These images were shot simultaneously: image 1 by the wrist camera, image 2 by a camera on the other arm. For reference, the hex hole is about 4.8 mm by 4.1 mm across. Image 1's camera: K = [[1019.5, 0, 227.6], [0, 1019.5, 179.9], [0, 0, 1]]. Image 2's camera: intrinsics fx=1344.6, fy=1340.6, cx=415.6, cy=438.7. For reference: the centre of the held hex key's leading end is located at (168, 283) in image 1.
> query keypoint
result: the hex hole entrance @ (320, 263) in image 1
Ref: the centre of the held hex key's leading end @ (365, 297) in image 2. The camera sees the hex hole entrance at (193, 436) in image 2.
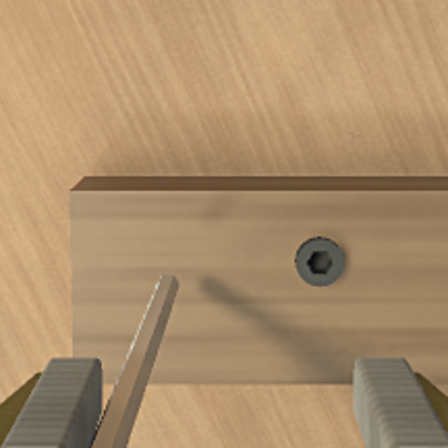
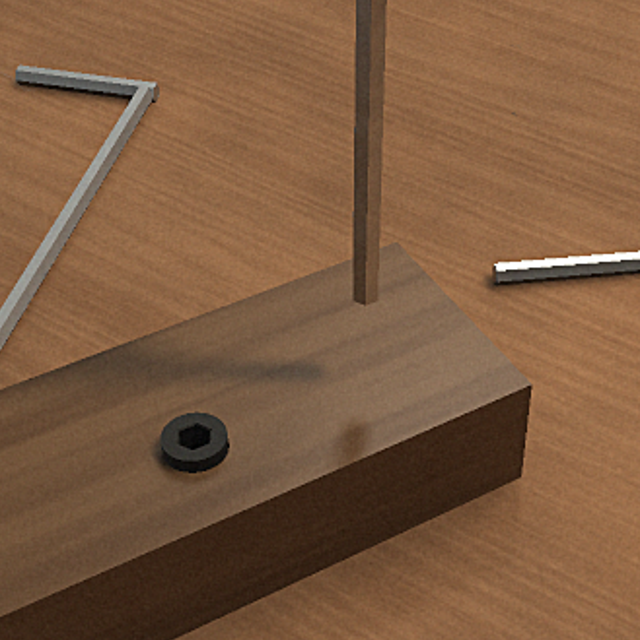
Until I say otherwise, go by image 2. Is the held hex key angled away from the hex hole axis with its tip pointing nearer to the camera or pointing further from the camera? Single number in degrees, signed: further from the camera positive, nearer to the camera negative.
-1
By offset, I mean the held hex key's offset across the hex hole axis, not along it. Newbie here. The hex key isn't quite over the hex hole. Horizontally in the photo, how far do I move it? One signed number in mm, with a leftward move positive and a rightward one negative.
+24.4 mm
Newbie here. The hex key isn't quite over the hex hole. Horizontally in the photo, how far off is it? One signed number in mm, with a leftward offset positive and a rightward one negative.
-24.4 mm
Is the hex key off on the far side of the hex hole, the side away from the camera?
Yes
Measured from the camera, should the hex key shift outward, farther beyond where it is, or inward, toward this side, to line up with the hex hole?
Inward
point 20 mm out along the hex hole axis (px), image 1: (330, 289)
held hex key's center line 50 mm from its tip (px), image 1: (132, 380)
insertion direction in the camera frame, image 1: [0.00, -0.14, 0.99]
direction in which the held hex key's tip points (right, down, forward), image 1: [0.03, -0.14, 0.99]
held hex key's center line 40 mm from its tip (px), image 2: (370, 28)
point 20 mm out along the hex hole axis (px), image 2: (177, 325)
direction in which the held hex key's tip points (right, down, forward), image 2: [-0.04, 0.69, 0.72]
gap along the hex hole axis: 11.8 mm
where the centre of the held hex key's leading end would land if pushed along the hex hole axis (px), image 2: (366, 360)
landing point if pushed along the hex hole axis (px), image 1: (172, 268)
